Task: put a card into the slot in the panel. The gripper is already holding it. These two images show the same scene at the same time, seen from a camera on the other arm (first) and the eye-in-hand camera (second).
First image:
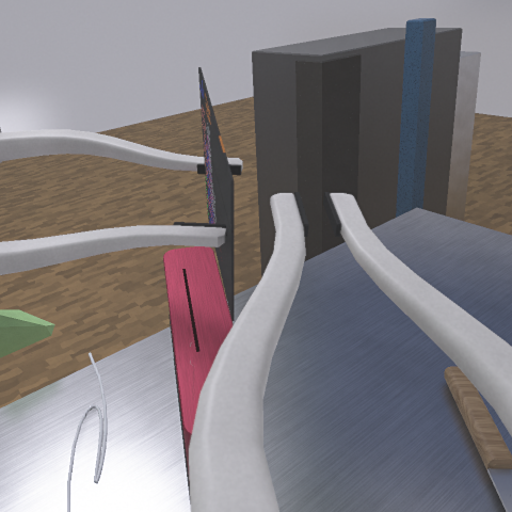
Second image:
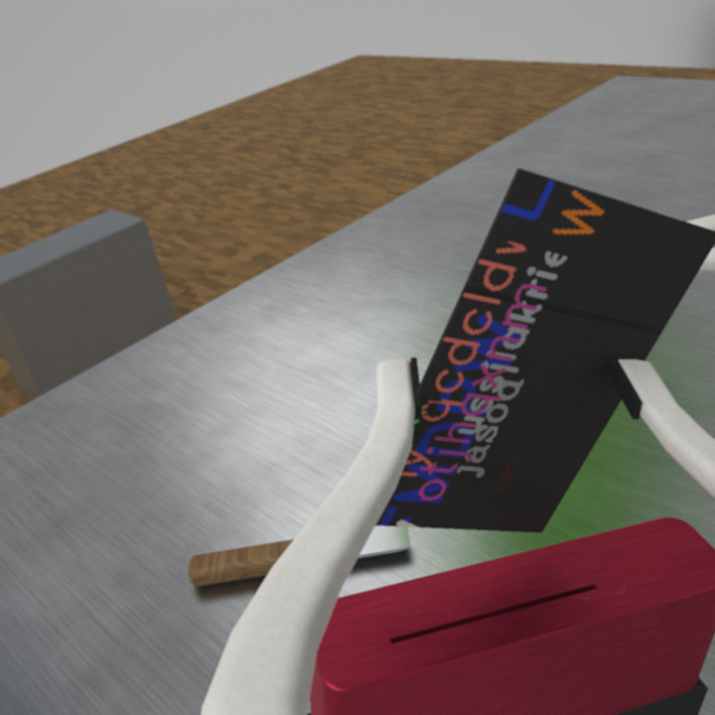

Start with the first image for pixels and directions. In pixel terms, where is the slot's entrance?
[190, 306]
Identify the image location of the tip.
[220, 265]
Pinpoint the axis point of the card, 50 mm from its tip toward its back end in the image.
[217, 191]
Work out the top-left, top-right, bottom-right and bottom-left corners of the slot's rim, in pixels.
[182, 270], [185, 269], [199, 350], [196, 350]
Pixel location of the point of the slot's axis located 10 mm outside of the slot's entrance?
[188, 288]
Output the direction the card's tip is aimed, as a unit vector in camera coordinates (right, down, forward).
[0.05, 0.65, 0.76]
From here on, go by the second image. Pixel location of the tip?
[455, 528]
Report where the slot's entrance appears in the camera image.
[497, 612]
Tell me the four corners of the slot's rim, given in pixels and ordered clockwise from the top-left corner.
[393, 637], [591, 584], [594, 589], [395, 642]
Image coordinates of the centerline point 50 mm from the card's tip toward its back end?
[546, 357]
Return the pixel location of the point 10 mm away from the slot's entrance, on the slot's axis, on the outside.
[501, 583]
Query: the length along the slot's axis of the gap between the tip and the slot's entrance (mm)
15.6 mm
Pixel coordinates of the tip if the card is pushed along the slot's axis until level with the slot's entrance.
[451, 573]
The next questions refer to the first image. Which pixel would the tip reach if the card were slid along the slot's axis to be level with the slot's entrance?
[221, 293]
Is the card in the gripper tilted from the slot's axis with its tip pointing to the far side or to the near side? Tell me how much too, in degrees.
far side, 20°
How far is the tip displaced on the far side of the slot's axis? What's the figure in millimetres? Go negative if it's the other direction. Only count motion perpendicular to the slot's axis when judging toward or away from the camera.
7.0
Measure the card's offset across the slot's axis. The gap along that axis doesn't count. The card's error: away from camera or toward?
Away from the camera.
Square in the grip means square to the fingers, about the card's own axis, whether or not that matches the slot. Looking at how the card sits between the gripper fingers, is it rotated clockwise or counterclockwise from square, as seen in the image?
Counterclockwise
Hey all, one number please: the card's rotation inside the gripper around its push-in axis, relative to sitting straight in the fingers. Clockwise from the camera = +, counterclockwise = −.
-20°
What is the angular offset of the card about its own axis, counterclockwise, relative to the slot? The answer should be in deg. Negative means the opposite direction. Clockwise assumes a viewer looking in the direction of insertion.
1
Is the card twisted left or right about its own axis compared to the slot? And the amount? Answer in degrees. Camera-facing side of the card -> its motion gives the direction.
right, 1°
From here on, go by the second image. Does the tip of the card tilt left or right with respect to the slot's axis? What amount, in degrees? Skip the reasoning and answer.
left, 19°
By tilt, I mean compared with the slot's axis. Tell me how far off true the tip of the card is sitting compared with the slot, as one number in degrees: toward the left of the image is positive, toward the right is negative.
19°
